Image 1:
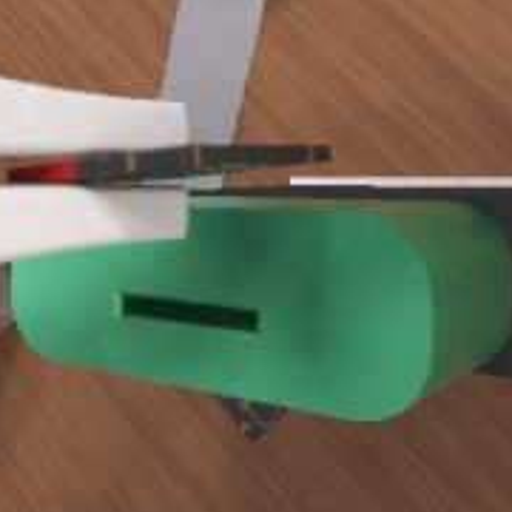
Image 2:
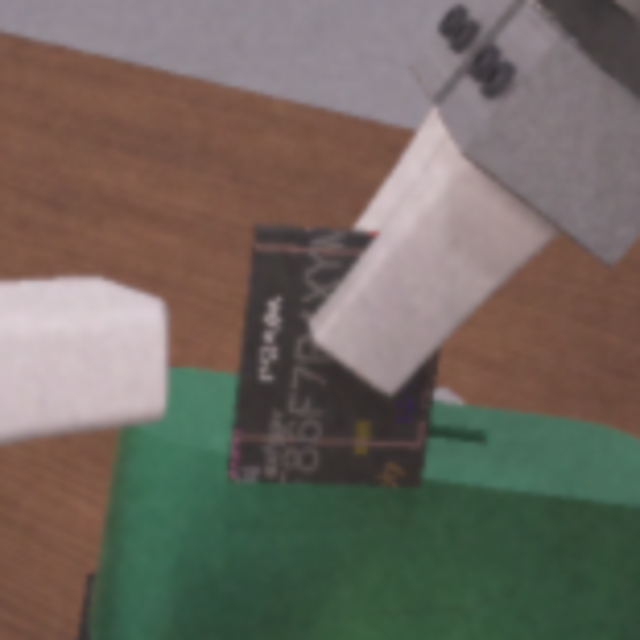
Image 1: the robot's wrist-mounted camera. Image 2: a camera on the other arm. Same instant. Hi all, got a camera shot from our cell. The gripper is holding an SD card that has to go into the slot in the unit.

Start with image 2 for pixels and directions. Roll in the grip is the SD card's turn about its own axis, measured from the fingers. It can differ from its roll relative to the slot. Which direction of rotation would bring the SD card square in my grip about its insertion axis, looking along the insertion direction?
Clockwise

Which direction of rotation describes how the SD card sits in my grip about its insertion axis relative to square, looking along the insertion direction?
Counterclockwise

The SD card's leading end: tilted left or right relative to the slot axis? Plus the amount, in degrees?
right, 3°

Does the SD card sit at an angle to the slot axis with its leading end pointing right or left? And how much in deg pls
right, 3°

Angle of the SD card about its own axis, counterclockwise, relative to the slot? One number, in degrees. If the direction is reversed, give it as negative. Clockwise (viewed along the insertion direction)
+5

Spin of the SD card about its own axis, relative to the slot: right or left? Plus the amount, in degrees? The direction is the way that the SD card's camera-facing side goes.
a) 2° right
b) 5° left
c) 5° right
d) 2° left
c

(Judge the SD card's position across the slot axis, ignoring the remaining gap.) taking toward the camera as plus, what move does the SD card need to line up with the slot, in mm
-23.4 mm
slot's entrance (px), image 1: (181, 313)
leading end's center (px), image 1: (249, 163)
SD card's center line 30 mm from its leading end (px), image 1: (100, 167)
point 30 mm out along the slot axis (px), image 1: (18, 352)
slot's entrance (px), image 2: (397, 425)
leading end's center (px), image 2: (324, 481)
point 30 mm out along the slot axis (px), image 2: (437, 214)
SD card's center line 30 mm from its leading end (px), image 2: (353, 247)
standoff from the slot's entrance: 0.7 mm
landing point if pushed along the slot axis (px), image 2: (323, 486)
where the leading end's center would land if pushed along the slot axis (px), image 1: (252, 163)
